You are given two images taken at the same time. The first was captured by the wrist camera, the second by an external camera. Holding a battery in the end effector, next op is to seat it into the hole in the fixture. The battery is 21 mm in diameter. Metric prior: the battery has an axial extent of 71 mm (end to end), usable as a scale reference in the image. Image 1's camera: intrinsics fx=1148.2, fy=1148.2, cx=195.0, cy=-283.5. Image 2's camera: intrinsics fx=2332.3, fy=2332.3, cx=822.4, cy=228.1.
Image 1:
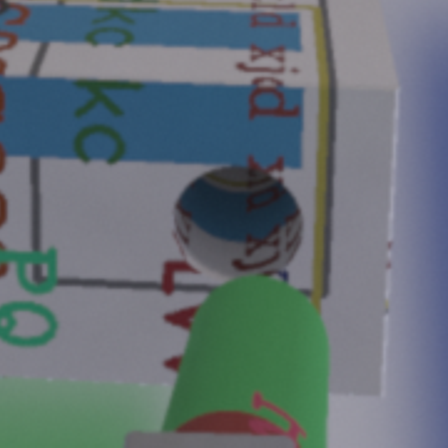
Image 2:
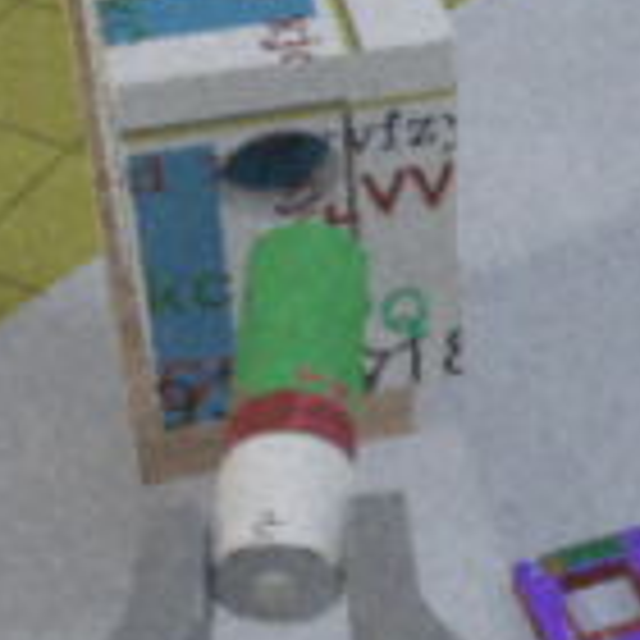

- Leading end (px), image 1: (259,346)
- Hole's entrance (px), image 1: (237,225)
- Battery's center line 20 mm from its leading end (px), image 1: (247,418)
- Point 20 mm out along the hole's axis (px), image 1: (234,305)
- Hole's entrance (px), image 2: (280,179)
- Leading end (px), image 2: (308,262)
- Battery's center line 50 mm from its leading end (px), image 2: (286,485)
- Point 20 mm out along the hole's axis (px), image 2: (301,247)
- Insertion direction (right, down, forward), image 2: [-0.35, -0.62, 0.70]
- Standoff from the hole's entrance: 2.90 cm
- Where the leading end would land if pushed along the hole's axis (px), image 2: (278,163)
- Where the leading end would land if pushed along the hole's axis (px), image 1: (259,225)
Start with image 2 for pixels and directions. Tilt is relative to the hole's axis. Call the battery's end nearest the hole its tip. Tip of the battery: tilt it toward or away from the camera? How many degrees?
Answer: Away, 2°
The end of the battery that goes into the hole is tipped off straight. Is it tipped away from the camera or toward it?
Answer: toward
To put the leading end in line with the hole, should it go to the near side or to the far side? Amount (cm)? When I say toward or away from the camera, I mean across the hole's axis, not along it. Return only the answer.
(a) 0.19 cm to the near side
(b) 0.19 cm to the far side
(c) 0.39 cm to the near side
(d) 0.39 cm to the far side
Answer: d
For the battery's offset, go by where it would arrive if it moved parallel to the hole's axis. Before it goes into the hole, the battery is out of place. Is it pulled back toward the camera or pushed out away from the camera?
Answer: Pulled back
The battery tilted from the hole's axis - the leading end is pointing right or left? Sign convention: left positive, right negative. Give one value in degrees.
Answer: -16
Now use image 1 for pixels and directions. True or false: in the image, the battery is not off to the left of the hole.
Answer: True
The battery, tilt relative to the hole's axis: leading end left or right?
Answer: Right
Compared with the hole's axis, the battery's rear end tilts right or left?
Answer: Left
